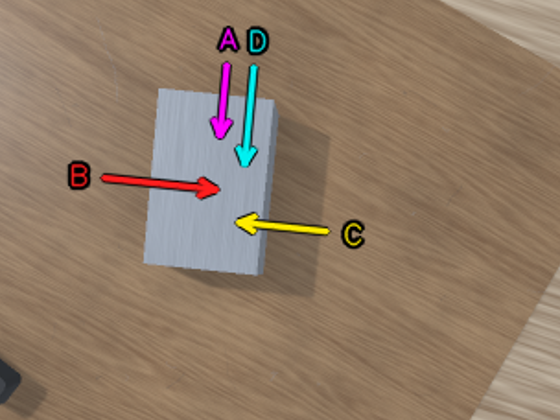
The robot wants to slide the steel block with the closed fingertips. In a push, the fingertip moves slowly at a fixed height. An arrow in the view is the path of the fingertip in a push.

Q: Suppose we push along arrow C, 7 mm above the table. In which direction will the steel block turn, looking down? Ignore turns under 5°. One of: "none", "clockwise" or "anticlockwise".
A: clockwise
